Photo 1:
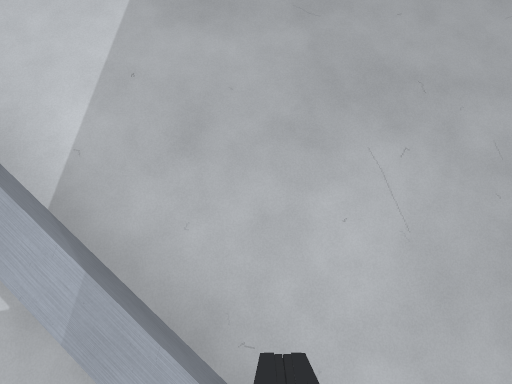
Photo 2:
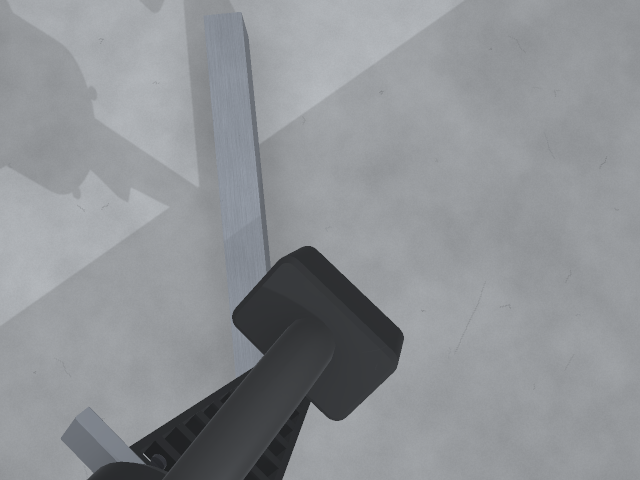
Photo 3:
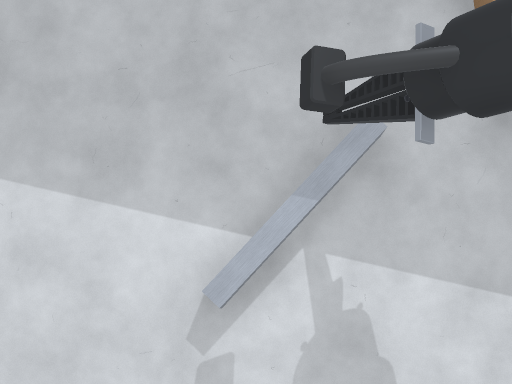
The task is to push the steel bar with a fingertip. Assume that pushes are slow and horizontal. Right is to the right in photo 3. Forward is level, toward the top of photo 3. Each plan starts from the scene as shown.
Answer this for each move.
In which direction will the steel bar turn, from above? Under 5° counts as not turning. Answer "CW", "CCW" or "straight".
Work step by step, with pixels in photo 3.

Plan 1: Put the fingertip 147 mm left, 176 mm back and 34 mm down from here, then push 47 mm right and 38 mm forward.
Center of mass: (295, 209)
Path: (160, 319) to (214, 276)
The line of the push goes through the center of mass.
That leaves almost no lever to turn it.
Answer: straight

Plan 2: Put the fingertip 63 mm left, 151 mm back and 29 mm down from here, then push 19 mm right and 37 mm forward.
Center of mass: (295, 209)
Path: (255, 289) to (276, 247)
Looking along the push, its line passes 1 mm right of the center of mass.
That leaves almost no lever to turn it.
Answer: straight
